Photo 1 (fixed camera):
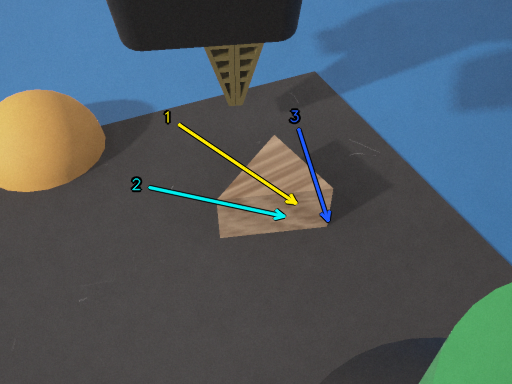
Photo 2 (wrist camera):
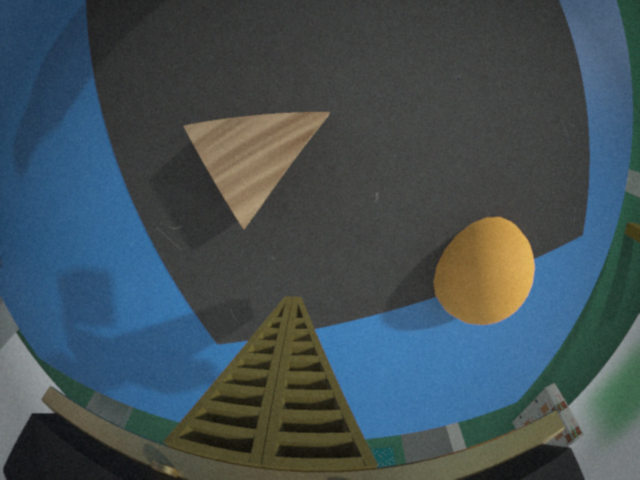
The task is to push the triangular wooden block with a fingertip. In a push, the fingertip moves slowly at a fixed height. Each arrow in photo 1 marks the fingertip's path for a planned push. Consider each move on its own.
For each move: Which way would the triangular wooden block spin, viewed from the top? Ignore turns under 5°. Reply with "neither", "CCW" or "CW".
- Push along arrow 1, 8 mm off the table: CW
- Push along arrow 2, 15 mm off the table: CCW
